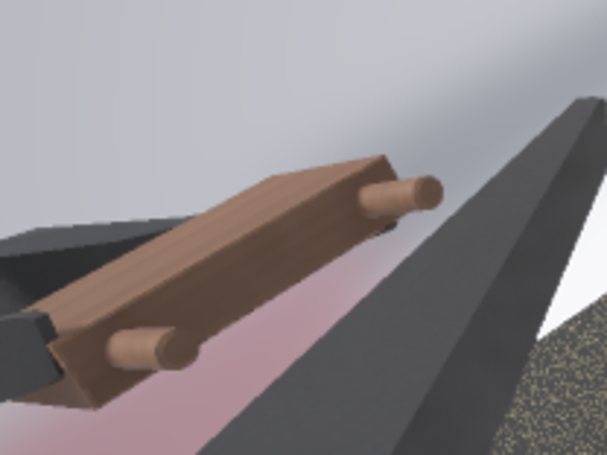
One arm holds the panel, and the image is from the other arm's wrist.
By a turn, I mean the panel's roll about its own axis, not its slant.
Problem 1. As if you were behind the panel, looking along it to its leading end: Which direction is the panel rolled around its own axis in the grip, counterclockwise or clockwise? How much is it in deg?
clockwise, 11°
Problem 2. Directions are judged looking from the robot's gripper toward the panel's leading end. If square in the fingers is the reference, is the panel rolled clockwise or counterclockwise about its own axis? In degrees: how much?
clockwise, 11°
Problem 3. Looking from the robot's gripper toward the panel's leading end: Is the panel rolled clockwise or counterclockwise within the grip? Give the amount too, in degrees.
clockwise, 11°
